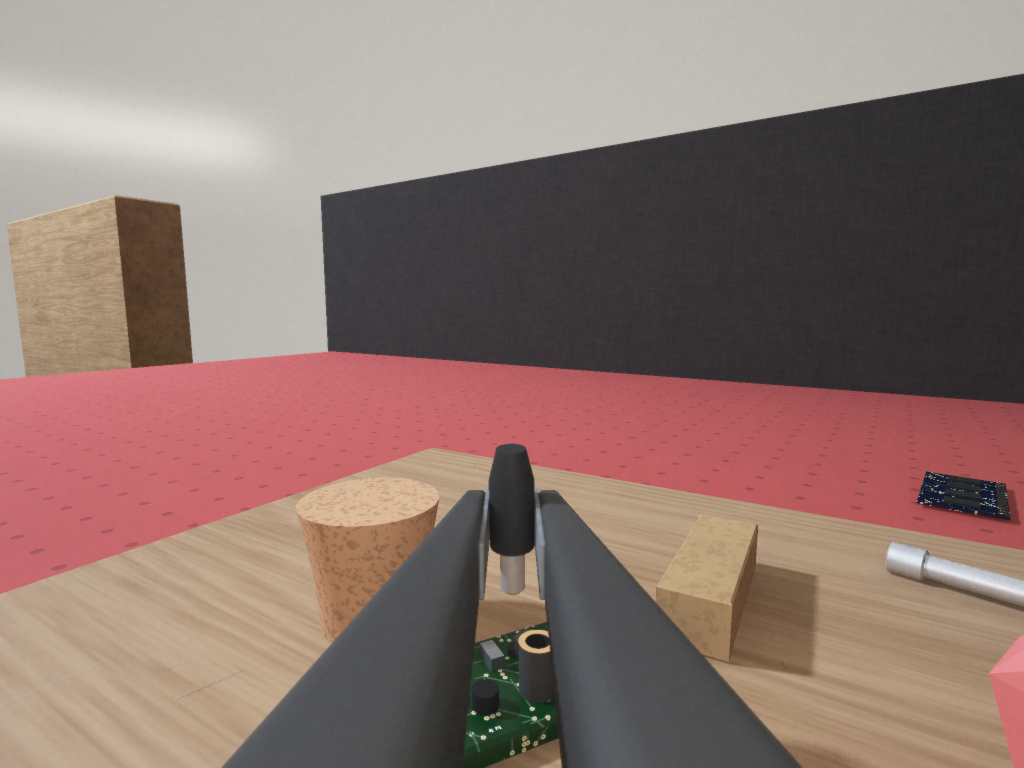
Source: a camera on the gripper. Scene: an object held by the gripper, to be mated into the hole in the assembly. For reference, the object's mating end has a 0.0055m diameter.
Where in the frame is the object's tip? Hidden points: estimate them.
(512, 589)

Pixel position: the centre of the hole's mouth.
(537, 641)

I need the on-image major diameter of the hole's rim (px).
25 px

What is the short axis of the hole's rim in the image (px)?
15 px

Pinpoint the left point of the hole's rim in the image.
(525, 641)

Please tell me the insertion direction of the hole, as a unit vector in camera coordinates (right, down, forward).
[0.00, 0.99, 0.14]

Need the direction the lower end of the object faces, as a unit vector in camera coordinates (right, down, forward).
[0.01, 0.97, 0.22]

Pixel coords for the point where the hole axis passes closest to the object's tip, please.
(538, 591)

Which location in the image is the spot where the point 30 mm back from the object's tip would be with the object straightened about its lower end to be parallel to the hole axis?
(512, 459)

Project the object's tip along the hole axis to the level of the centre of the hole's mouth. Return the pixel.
(512, 639)

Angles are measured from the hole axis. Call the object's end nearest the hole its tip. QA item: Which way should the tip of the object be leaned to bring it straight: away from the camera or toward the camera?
The tip should be leaned 5° toward the camera.

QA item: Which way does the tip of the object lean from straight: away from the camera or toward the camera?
The tip leans 5° away from the camera.

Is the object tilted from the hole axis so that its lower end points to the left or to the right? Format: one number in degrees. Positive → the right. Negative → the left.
1
